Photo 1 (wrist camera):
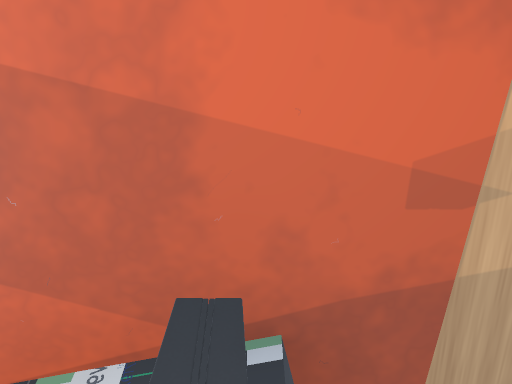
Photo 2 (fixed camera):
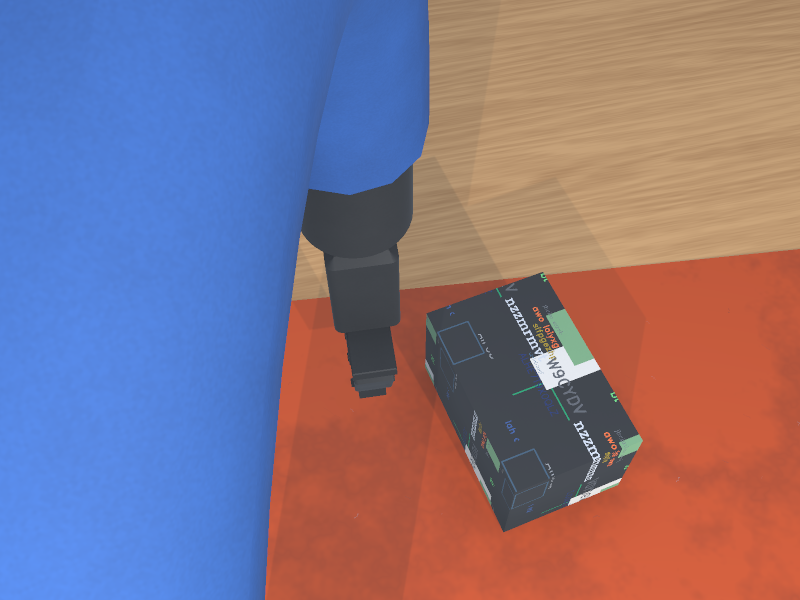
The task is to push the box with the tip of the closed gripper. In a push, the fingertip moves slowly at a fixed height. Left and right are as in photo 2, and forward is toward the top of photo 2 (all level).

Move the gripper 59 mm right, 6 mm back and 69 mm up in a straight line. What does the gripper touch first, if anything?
Nothing
